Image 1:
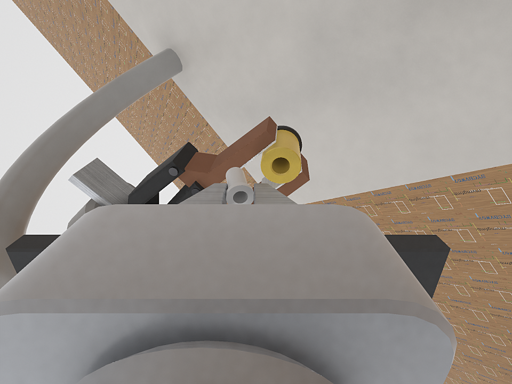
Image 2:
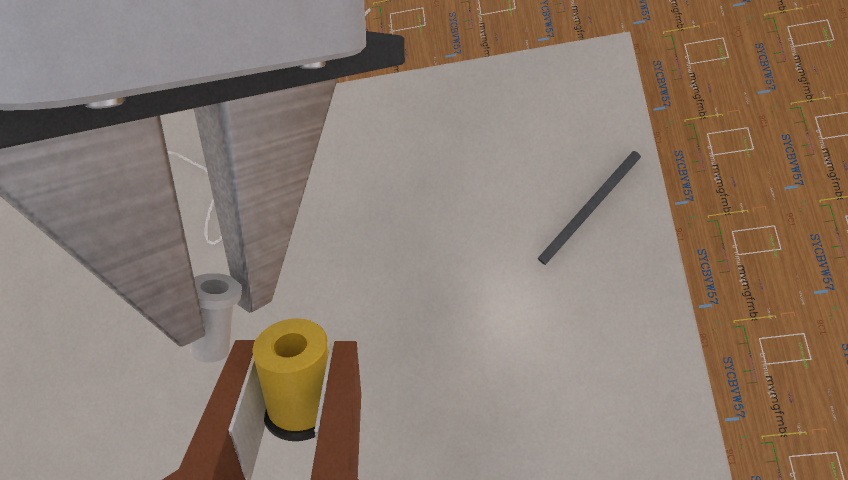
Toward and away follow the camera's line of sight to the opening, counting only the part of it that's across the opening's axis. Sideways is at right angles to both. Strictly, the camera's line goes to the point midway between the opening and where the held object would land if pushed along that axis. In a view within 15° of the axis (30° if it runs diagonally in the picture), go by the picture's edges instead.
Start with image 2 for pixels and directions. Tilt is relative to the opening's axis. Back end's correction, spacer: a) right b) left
b
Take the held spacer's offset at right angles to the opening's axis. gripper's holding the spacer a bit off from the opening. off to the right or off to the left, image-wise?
to the left
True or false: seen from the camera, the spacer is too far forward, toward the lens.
True
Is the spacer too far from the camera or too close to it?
Too close to the camera, by 7.3 mm.
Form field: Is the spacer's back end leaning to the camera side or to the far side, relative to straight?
The back end leans 5° to the far side.
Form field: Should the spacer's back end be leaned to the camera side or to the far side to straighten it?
The back end should be leaned 5° to the camera side.
